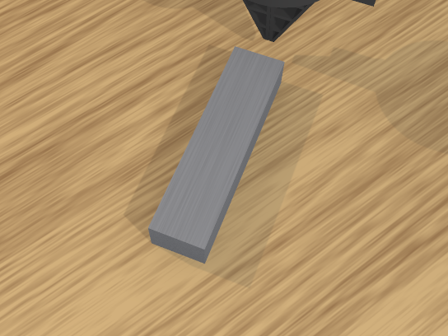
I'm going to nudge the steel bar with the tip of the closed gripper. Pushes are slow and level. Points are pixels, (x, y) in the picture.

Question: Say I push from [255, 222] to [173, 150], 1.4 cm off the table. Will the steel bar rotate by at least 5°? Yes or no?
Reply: Yes
